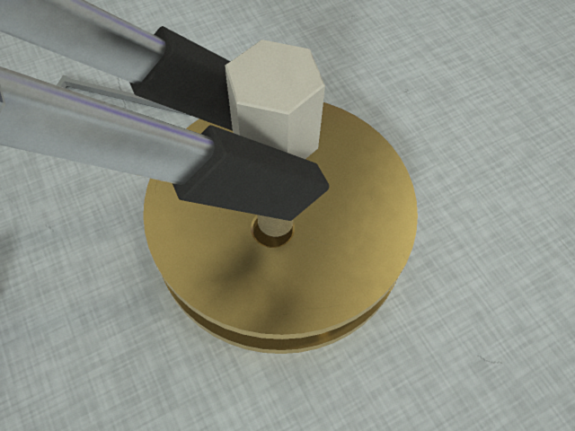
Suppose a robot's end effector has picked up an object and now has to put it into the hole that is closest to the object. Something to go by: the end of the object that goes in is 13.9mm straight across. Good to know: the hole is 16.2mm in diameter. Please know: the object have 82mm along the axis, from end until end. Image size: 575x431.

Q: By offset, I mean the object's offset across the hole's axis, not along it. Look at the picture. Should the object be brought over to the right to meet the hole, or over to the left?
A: left

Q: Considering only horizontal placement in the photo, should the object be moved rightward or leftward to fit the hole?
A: It should be moved leftward.
